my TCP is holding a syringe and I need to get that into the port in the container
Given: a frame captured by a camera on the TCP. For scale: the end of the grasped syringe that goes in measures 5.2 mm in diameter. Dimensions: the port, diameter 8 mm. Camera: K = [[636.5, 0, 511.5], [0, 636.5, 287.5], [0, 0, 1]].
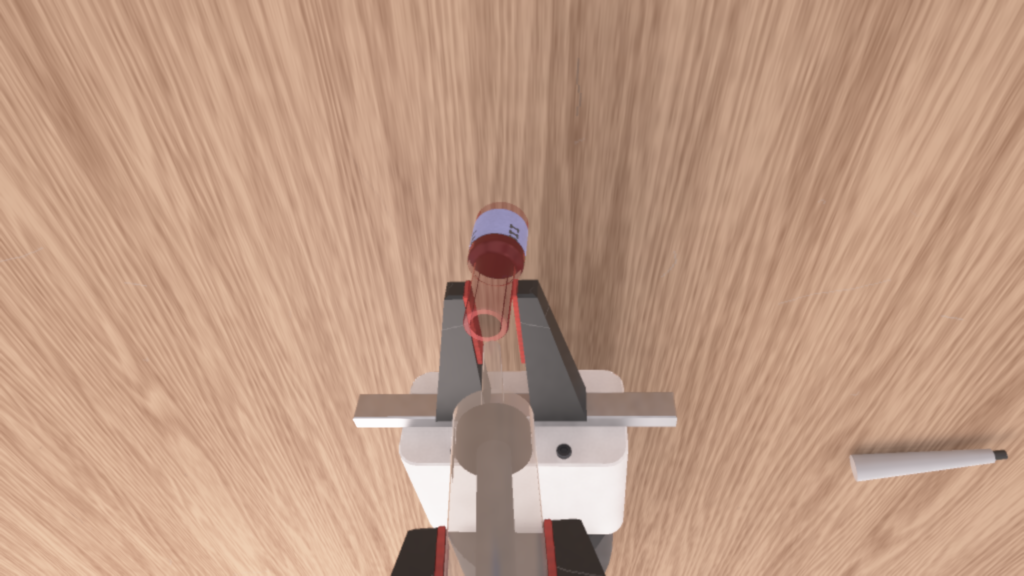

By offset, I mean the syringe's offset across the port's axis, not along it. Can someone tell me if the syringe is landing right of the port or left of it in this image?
It's landing right of it.

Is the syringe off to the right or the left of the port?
It's off to the right.

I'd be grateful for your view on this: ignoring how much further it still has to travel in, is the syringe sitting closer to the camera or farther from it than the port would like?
farther

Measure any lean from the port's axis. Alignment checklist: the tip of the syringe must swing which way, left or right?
right

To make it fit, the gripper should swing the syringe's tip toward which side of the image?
Right

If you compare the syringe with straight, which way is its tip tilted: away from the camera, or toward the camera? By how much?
Away from the camera, 7 degrees
